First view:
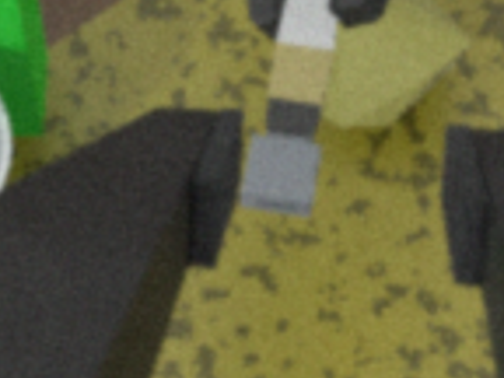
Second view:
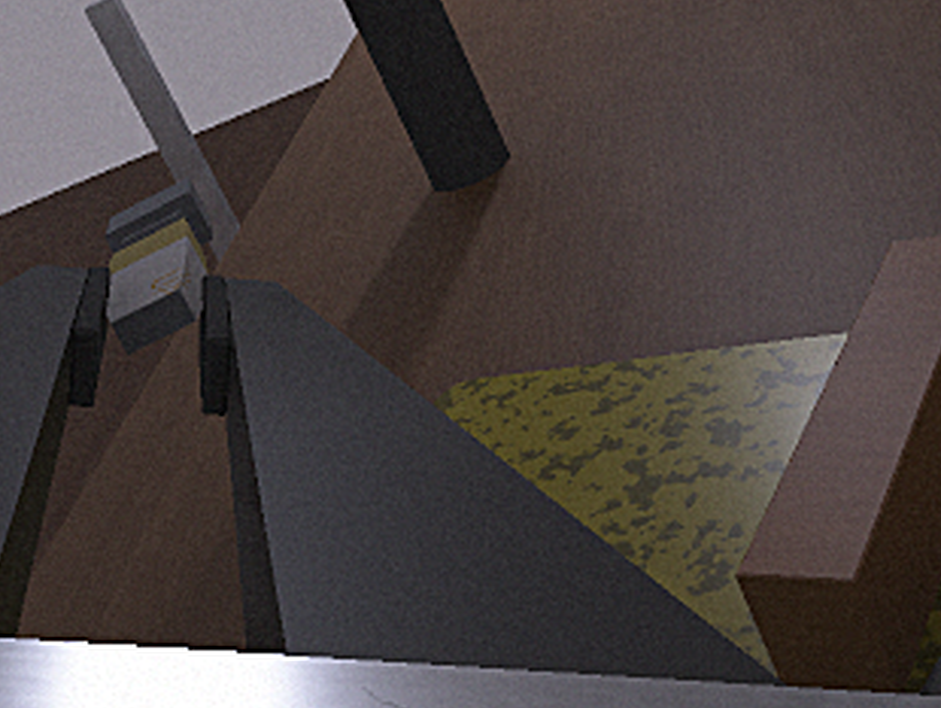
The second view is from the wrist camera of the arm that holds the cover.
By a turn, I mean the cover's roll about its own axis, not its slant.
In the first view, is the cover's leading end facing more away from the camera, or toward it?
Toward
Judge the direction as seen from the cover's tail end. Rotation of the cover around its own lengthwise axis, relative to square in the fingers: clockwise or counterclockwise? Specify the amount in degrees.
Counterclockwise, 31.7°
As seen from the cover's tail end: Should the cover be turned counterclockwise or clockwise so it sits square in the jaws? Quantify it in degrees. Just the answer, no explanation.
Clockwise, 31.7°
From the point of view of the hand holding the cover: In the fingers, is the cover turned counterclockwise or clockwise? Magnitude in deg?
Counterclockwise, 31.7°
